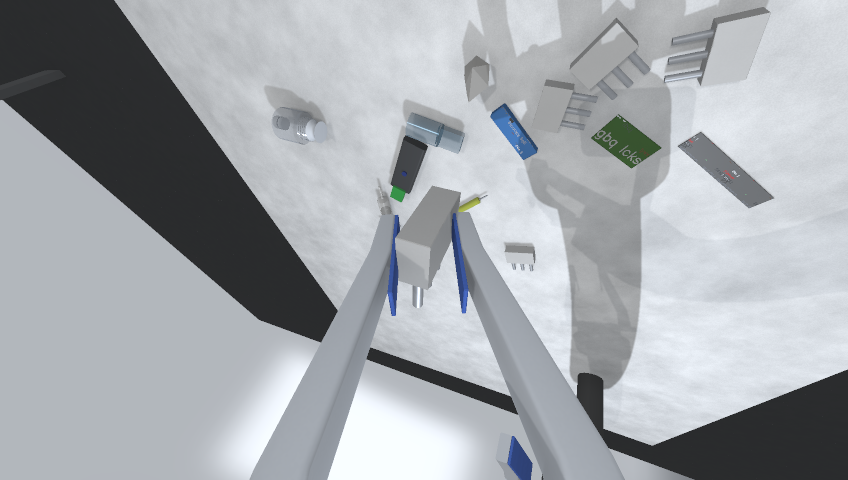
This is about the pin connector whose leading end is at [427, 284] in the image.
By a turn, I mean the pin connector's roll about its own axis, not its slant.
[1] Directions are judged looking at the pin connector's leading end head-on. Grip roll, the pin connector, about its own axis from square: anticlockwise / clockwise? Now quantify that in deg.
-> anticlockwise, 22 degrees
